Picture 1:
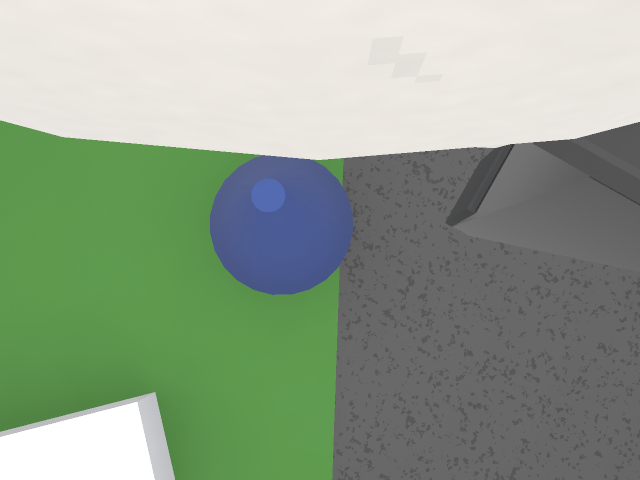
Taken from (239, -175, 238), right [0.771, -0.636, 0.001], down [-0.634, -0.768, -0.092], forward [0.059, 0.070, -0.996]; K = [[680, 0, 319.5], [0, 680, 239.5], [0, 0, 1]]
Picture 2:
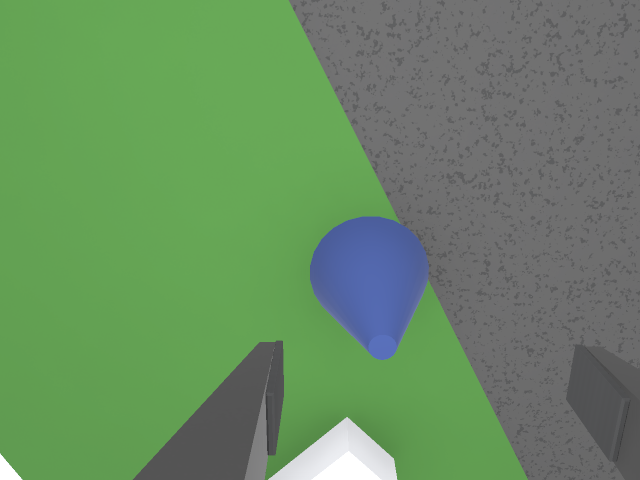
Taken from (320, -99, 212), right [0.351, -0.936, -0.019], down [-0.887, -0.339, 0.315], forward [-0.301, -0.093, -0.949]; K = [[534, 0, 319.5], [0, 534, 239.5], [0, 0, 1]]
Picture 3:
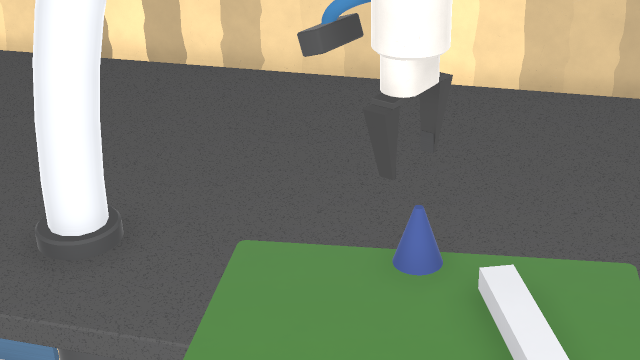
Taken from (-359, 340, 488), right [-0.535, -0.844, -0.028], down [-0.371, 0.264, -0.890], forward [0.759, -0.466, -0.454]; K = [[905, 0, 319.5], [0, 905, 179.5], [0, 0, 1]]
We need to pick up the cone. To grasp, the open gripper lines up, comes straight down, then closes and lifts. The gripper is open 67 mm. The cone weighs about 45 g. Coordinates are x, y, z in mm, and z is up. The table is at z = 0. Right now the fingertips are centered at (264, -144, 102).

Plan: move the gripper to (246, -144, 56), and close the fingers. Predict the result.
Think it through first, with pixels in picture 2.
Open fingertips: (276, 338) and (481, 341)
Their height above the table: 56 mm
Way in: clear.
The fingers overlap it by 6 mm from their tips.
Width at the pads: 12 mm
Once gripped, the pads press on it about 20° from head-on.
Weight: about 45 g
Center of mass: (372, 291), 0 mm horizontally from the middle of where it's gripped
The pads can hold that.
Answer: It's held firmly, and lifts cleanly.

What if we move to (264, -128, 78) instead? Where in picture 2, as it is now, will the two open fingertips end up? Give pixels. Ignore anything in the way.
(236, 302) and (480, 305)

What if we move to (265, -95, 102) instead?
(79, 298) and (375, 301)

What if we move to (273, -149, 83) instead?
(315, 309) and (571, 312)

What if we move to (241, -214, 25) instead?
(445, 367) and (615, 369)

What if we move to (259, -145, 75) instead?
(287, 332) and (521, 335)

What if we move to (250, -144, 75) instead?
(275, 357) and (506, 360)
